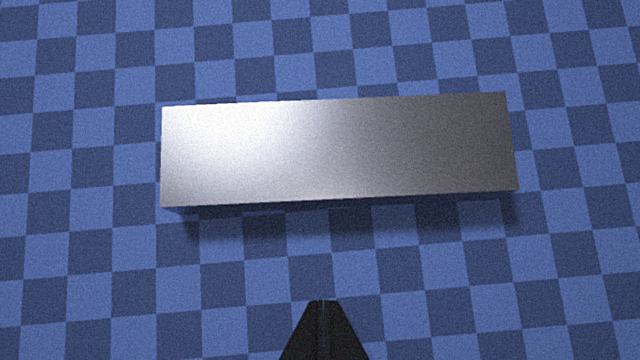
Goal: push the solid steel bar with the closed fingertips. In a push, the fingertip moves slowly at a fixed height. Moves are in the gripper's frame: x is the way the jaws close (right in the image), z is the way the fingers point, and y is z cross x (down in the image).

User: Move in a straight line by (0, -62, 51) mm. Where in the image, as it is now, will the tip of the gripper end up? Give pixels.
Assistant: (322, 95)

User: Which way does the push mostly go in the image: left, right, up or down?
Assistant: up

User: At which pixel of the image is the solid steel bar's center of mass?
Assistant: (336, 155)

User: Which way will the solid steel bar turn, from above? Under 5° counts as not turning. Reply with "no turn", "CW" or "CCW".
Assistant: CW
